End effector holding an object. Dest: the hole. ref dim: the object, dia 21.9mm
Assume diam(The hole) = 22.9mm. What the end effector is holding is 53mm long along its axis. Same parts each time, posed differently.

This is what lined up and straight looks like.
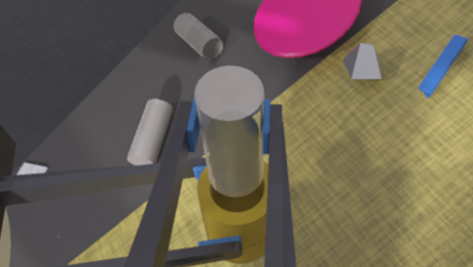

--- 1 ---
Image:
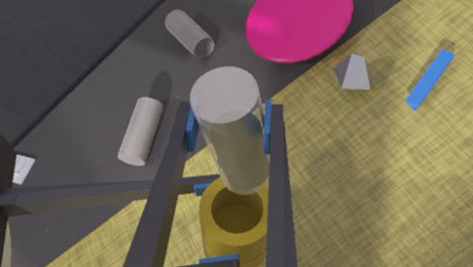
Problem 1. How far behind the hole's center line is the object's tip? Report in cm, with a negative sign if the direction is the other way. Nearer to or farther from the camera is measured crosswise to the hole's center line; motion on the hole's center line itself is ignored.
0.50

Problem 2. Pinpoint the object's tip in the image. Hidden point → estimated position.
[247, 170]

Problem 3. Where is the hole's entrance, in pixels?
[237, 208]

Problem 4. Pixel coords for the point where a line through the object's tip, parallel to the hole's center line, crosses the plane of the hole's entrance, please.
[245, 197]

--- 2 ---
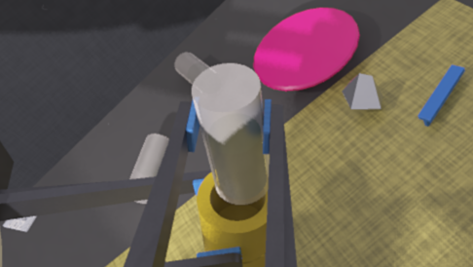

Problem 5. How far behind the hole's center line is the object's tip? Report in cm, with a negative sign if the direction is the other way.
-0.10

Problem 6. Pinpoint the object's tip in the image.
[243, 182]

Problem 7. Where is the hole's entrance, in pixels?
[237, 196]

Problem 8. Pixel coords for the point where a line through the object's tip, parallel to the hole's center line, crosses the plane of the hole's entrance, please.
[244, 198]
